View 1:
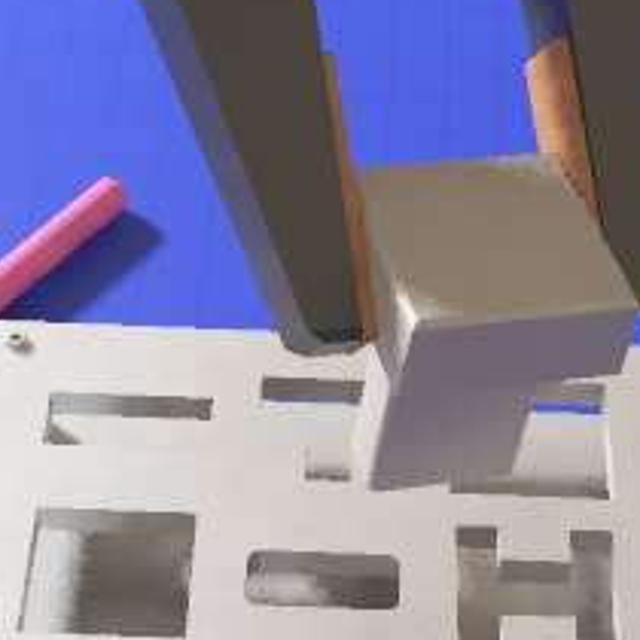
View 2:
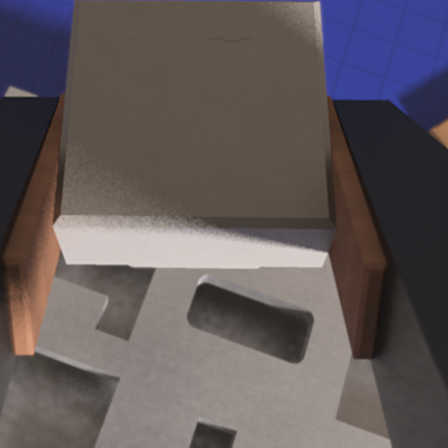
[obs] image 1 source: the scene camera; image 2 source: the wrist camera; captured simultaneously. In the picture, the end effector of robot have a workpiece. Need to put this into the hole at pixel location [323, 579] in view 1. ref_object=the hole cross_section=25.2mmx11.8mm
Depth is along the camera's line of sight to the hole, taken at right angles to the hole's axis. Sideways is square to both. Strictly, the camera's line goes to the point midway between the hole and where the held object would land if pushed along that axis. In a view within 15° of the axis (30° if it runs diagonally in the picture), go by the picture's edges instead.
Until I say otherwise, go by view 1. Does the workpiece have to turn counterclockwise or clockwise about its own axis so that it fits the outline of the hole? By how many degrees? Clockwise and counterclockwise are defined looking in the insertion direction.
18° clockwise

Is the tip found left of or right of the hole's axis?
right

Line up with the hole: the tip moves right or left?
left

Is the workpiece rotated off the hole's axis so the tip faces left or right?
left
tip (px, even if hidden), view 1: x=431, y=463
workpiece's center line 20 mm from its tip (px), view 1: x=454, y=371
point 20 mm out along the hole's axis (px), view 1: x=327, y=496
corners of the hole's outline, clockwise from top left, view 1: x=248, y=549, x=400, y=555, x=400, y=610, x=244, y=604
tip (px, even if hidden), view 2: x=194, y=241
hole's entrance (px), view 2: x=250, y=318
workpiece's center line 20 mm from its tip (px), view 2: x=194, y=193
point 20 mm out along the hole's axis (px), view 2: x=269, y=290
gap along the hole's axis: 29 mm
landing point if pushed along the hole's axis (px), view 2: x=179, y=289
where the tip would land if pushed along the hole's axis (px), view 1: x=420, y=586

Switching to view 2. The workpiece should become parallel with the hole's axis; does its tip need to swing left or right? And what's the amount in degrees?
6° left

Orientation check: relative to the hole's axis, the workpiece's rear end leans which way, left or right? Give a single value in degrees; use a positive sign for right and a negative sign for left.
-6
